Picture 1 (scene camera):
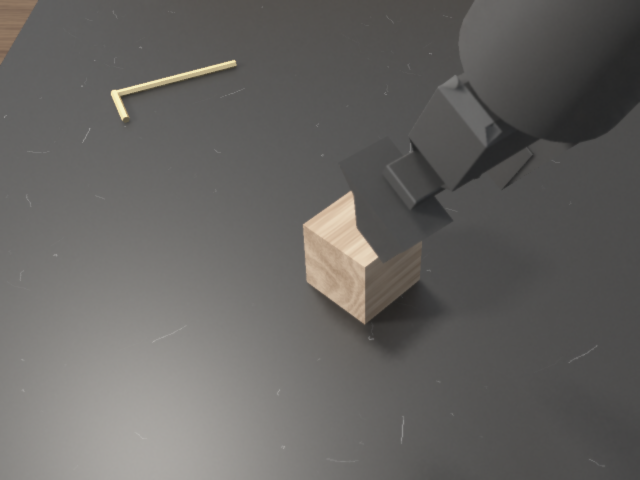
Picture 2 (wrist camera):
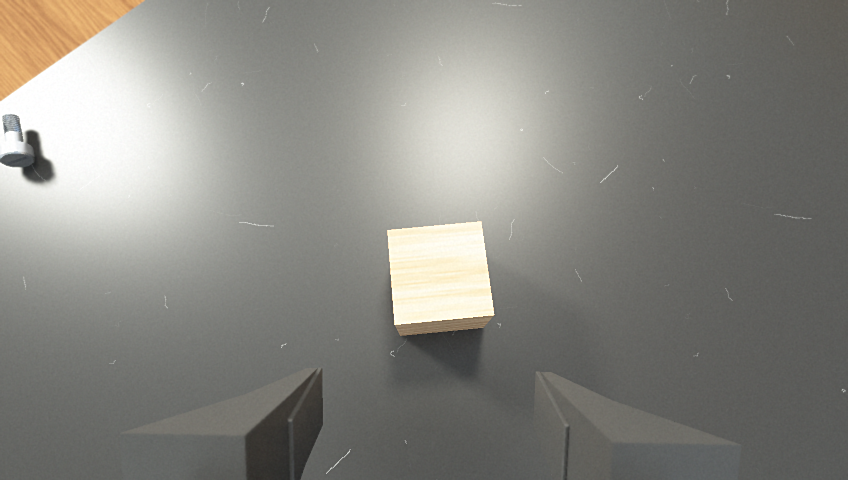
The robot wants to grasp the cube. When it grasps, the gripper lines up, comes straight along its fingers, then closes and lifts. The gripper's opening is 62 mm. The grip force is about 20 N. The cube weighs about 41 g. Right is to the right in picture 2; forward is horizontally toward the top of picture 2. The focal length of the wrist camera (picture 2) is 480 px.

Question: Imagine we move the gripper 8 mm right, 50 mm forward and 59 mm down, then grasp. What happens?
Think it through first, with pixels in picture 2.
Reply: Open fingertips: (375, 276) and (515, 278)
Their height above the table: 31 mm
Way in: clear.
The fingers overlap it by 15 mm from their tips.
Width at the pads: 42 mm
Once gripped, the pads press on it about 5° from head-on.
Weight: about 41 g
Center of mass: (438, 281)
The pads can hold that.
Answer: It's held firmly, and lifts cleanly.
